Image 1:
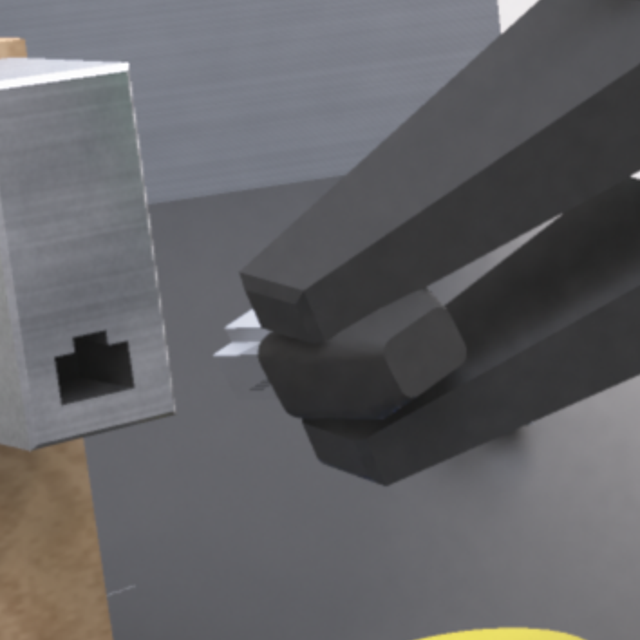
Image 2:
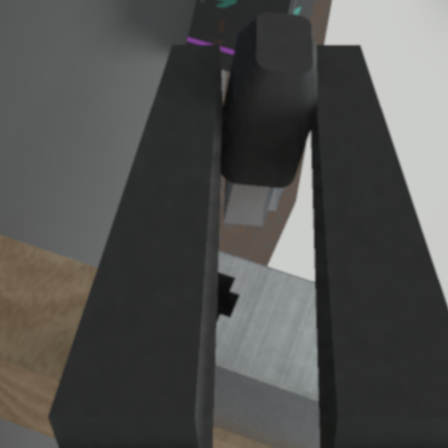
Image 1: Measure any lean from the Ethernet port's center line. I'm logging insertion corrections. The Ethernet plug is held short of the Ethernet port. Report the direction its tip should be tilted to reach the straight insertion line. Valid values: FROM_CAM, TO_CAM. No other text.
TO_CAM

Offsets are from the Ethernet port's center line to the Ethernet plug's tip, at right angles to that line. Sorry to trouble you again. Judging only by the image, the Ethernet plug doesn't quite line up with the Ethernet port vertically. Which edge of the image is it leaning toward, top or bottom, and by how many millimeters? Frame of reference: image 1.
Top, 6.5 mm

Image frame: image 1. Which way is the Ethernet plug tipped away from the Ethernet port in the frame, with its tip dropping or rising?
dropping

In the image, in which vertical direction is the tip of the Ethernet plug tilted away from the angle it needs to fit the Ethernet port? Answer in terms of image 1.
Down

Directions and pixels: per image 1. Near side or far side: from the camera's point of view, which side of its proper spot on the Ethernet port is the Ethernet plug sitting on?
Near side

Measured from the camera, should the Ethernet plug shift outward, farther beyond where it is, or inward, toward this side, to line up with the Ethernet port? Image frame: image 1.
Outward

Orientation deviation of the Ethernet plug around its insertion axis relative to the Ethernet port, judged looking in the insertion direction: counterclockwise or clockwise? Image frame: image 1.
counterclockwise
